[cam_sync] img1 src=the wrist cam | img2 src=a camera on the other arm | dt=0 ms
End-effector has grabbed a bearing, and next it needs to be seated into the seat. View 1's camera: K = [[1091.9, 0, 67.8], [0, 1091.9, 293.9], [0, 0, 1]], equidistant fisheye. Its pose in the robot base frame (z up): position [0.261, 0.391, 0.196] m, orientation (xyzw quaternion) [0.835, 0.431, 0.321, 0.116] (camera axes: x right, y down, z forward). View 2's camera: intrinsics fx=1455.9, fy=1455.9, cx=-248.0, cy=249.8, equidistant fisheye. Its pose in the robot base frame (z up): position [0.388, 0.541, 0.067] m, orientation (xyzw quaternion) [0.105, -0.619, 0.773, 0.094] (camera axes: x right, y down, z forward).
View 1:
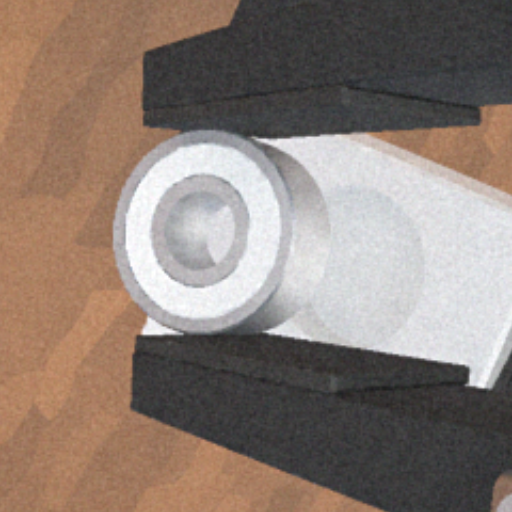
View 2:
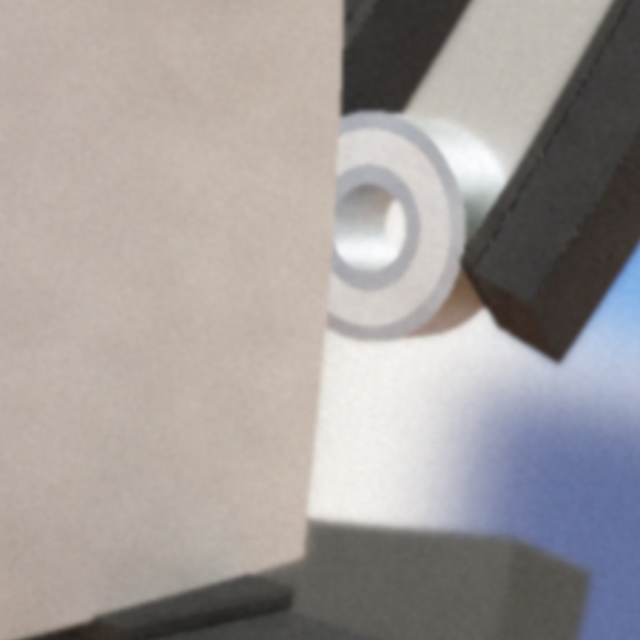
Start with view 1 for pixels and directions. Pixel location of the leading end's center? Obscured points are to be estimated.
[240, 238]
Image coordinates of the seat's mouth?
[347, 267]
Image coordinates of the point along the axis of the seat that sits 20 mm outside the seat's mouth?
[281, 266]
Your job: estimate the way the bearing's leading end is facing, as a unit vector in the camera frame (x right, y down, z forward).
[0.57, 0.04, 0.82]
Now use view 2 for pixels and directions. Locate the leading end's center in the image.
[368, 227]
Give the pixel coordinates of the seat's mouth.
[174, 191]
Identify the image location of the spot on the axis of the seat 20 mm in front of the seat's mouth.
[310, 195]
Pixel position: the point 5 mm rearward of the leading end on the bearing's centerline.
[396, 227]
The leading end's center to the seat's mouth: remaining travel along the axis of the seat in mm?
27.1 mm
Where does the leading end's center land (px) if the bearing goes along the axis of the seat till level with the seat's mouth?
[193, 226]
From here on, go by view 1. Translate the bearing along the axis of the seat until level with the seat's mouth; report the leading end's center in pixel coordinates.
[336, 244]
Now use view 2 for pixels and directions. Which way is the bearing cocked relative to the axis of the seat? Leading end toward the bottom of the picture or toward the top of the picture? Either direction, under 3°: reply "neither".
neither
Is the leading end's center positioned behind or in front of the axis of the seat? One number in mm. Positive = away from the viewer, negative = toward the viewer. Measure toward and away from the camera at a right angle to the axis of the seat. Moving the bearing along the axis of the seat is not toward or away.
-2.0
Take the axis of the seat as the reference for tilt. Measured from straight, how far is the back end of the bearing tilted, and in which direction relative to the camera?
3°, toward the camera
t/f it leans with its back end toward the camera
true
